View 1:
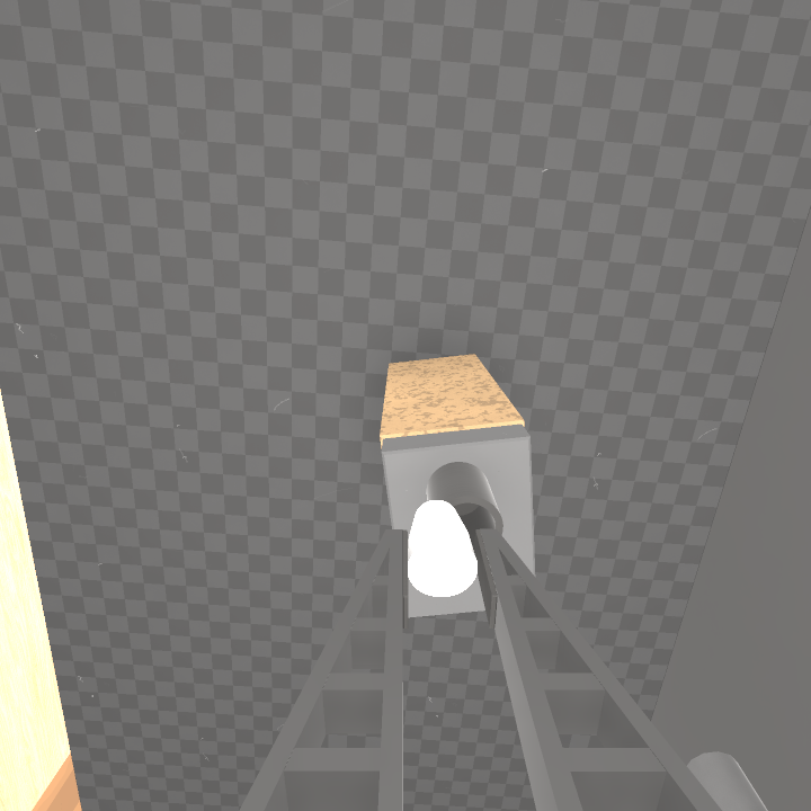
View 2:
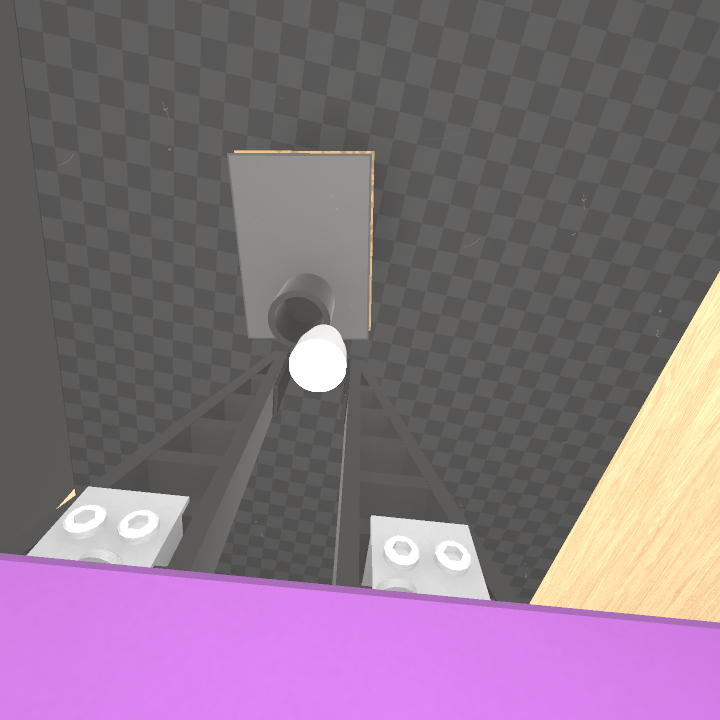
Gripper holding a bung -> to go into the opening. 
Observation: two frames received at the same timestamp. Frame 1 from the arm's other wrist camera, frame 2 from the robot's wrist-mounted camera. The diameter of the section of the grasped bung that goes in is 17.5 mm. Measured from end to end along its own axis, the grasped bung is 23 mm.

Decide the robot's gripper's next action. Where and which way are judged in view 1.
Tilt the bung's back end 3 degrees towards the camera, pivoting on its leading end. Shift the bung 9 mm right and 8 mm away from the camera. Then guide it straight in.
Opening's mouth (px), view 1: (466, 528)
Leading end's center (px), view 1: (436, 518)
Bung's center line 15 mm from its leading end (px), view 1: (439, 549)
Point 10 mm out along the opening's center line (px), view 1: (471, 547)
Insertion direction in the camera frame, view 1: [0.00, -0.30, 0.95]
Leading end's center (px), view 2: (324, 341)
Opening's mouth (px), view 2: (299, 320)
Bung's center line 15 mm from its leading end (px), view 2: (320, 356)
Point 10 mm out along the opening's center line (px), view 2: (294, 330)
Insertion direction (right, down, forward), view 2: [0.02, -0.43, 0.90]
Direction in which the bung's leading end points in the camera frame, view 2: [0.02, -0.38, 0.92]
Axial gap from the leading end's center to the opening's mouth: 3 mm
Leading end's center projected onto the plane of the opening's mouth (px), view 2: (324, 338)
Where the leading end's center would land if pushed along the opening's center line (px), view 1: (435, 512)
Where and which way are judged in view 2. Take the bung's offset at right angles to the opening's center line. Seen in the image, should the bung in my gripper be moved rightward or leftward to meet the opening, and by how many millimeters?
Leftward, 11 mm
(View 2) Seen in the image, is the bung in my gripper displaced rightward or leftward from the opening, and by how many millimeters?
Rightward, 11 mm
